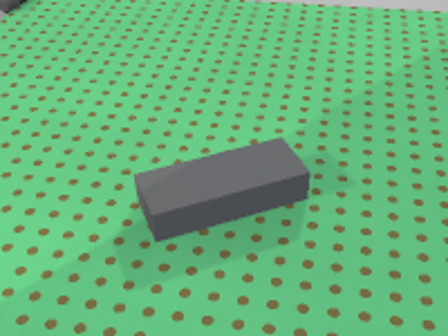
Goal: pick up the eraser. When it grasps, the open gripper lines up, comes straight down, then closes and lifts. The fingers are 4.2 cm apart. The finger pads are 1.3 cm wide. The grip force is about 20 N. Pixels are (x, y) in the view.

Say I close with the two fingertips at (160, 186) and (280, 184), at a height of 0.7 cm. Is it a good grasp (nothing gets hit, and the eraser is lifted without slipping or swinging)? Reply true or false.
false
